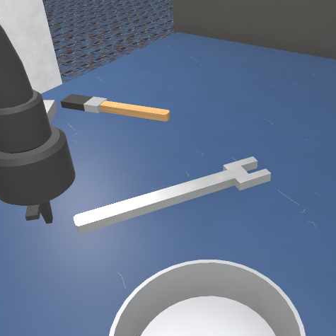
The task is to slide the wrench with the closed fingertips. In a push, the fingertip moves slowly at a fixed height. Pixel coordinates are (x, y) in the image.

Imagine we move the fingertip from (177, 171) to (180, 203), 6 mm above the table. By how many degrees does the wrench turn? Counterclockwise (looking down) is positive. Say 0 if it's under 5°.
10
